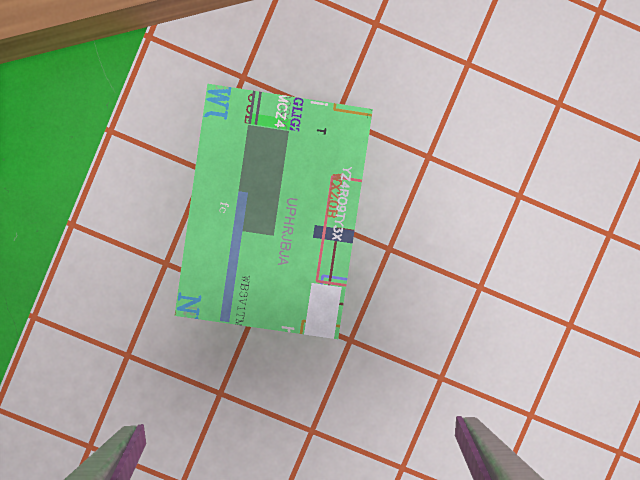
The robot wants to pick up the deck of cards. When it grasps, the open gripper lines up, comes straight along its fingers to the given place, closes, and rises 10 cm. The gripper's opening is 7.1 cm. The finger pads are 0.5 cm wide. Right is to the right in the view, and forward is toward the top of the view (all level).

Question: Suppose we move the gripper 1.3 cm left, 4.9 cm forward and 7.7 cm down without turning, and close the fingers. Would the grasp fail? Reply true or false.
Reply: false

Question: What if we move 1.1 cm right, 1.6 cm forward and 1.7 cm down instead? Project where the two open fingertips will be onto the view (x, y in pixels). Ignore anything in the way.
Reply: (207, 345) and (476, 339)

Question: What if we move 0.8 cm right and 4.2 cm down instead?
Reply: (216, 377) and (442, 372)

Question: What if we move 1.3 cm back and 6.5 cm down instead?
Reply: (205, 394) and (403, 389)

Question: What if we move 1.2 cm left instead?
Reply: (91, 433) and (401, 425)

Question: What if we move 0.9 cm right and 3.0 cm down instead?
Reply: (212, 389) and (457, 384)
